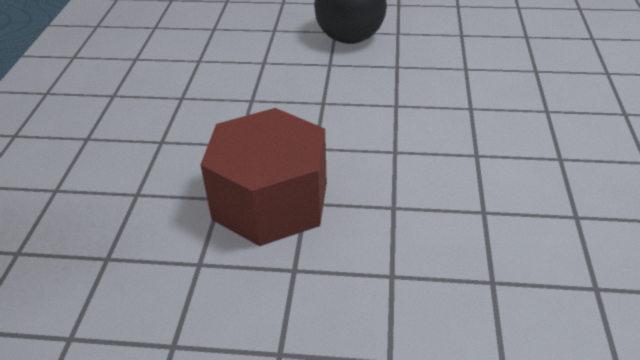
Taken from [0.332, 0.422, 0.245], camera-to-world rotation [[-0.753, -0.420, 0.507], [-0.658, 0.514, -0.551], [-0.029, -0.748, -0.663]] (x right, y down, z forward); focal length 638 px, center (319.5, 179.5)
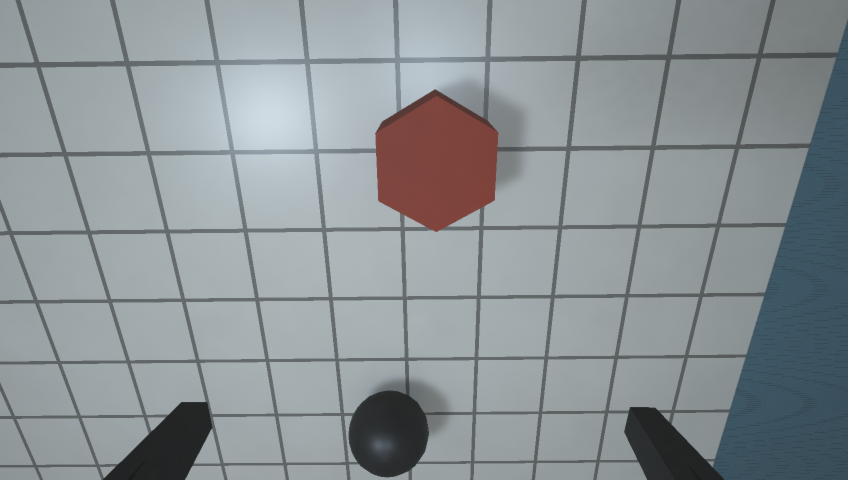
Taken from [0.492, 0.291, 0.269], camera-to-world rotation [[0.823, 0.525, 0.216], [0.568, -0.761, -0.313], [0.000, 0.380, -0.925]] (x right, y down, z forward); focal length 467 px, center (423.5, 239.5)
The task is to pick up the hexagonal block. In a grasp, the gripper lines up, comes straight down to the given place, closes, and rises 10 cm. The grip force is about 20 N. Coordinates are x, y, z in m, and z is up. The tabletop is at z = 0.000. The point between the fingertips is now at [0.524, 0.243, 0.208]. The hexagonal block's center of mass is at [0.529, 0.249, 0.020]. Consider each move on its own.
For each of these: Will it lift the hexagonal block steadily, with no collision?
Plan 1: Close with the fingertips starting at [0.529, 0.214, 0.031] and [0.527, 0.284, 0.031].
Yes
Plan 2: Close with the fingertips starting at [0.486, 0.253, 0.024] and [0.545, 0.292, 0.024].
No
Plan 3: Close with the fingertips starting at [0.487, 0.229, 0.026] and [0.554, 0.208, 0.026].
No
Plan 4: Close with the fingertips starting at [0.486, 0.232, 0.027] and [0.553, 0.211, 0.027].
No
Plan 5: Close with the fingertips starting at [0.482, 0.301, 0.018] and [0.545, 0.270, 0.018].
No
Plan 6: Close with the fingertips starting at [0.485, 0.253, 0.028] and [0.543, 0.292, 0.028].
No
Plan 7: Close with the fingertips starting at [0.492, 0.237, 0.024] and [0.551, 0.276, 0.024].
Yes
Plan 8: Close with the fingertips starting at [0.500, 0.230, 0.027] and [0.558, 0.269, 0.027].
Yes
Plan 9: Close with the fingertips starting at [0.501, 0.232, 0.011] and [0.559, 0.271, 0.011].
Yes
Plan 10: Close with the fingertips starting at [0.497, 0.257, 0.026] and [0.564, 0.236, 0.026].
Yes
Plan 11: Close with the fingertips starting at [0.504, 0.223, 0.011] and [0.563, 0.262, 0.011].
Yes
